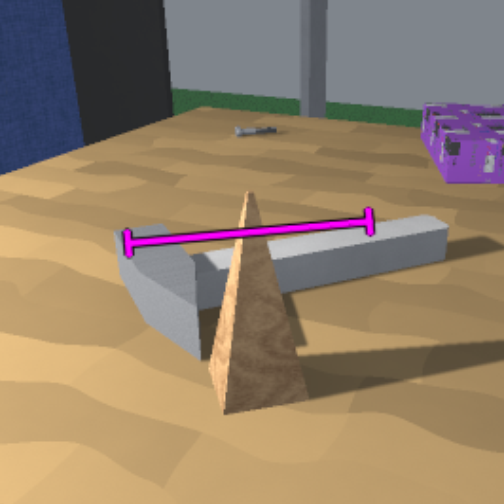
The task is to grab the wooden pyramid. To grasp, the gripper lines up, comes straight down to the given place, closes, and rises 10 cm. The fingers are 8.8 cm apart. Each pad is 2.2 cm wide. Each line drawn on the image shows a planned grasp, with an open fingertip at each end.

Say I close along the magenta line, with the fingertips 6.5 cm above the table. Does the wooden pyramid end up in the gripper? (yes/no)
yes
